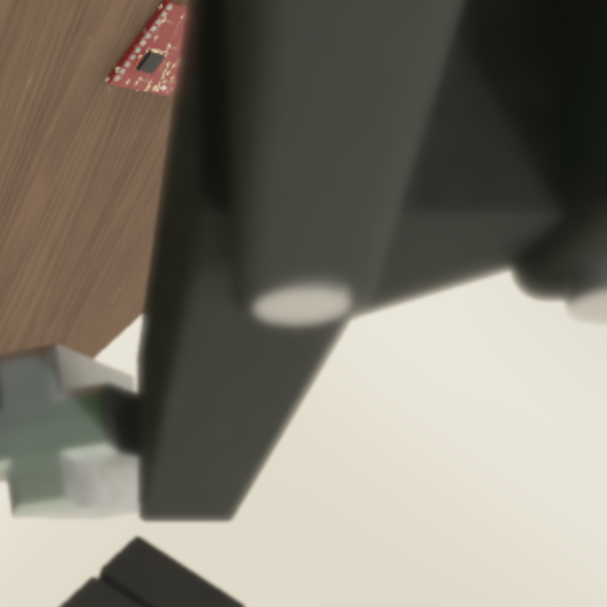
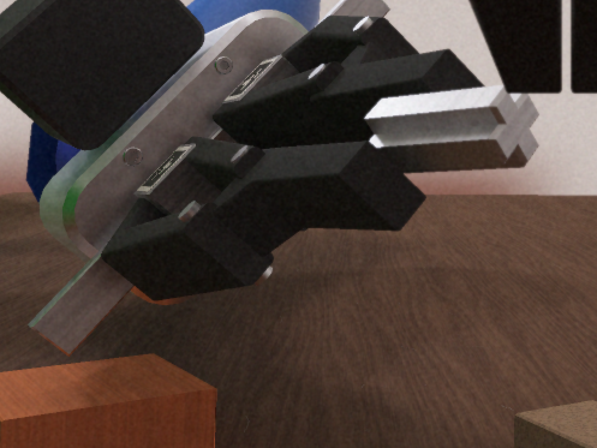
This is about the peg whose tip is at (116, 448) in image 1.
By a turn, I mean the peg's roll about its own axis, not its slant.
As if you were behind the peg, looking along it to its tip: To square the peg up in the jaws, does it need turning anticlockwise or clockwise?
Clockwise
